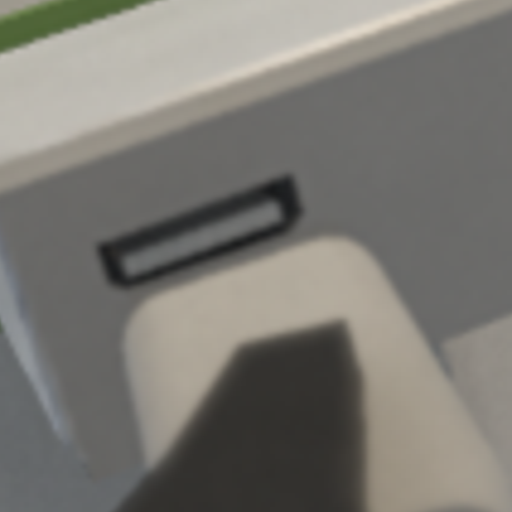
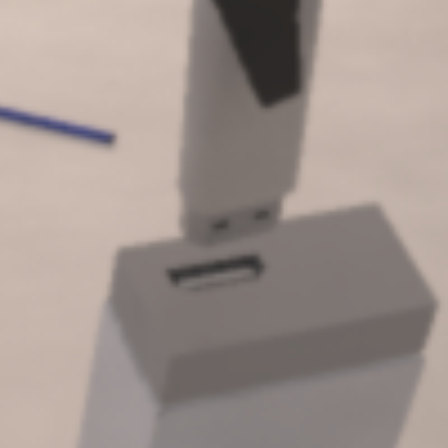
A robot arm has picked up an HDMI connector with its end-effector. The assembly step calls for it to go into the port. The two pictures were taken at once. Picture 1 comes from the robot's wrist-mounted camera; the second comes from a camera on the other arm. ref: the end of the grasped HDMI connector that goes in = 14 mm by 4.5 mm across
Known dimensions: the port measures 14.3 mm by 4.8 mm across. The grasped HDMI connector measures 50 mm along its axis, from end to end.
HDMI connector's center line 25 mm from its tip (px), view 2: (246, 102)

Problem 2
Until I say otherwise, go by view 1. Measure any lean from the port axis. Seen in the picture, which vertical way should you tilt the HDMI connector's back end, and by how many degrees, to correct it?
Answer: Up, 5°

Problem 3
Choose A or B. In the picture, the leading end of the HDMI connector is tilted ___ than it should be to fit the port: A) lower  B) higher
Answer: B
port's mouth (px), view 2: (218, 273)
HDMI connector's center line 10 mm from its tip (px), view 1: (260, 332)
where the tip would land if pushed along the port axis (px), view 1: (210, 255)
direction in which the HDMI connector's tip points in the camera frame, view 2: [0.05, 0.68, 0.74]
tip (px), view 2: (232, 228)
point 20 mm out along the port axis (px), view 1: (268, 299)

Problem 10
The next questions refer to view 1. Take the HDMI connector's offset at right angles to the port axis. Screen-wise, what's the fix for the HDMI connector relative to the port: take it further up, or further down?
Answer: Take it further up on the screen.

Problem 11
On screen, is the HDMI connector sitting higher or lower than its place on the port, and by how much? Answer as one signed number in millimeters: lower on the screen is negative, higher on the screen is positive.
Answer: -1.1 mm
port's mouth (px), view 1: (205, 240)

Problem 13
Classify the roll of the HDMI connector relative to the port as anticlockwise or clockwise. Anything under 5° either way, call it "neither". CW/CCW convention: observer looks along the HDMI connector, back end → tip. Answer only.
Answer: neither
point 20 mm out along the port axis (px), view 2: (240, 169)
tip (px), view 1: (240, 284)
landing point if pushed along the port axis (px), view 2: (221, 279)
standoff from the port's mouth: 10.0 mm
